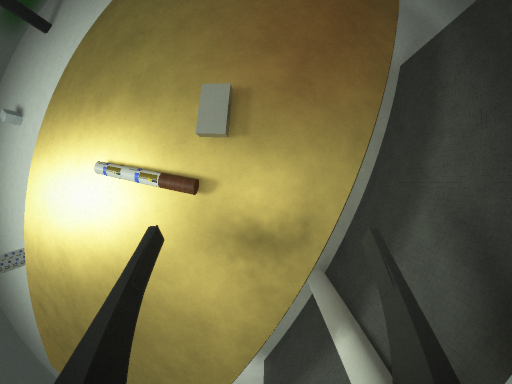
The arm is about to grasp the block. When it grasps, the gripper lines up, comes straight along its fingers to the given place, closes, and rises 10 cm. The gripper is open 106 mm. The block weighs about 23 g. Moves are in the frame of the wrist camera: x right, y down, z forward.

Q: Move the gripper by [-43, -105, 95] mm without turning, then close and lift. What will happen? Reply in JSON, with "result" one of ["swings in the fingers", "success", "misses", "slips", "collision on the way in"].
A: {"result": "success"}

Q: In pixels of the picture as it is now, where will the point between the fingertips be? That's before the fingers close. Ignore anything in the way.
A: [216, 109]

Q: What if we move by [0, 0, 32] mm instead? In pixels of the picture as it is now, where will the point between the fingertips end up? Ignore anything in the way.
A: [261, 226]

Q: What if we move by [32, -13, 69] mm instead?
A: [298, 203]
